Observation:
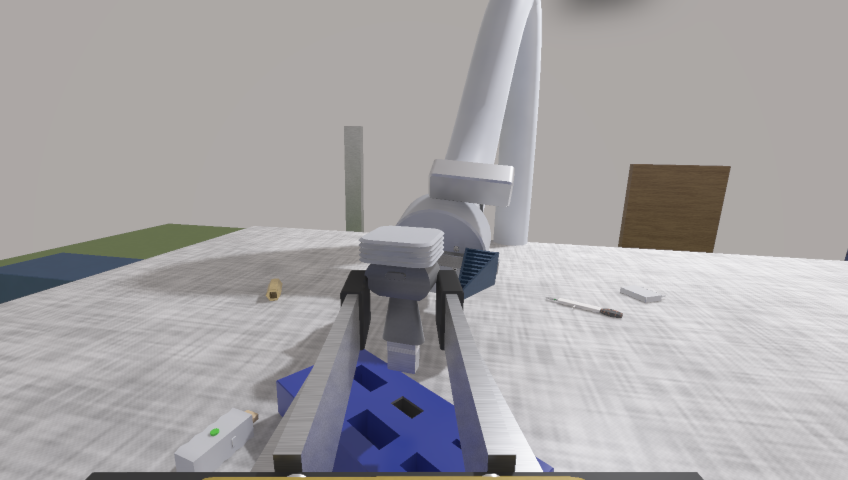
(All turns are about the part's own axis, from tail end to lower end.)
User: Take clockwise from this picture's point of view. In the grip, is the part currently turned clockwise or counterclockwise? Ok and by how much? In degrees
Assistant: 18 deg clockwise
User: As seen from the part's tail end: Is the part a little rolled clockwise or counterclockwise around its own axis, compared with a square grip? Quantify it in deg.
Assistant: 18 deg clockwise
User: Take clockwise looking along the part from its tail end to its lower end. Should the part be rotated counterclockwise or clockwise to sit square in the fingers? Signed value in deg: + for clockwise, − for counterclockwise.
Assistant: -18
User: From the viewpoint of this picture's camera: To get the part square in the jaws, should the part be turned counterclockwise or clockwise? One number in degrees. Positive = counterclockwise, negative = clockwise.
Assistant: 18
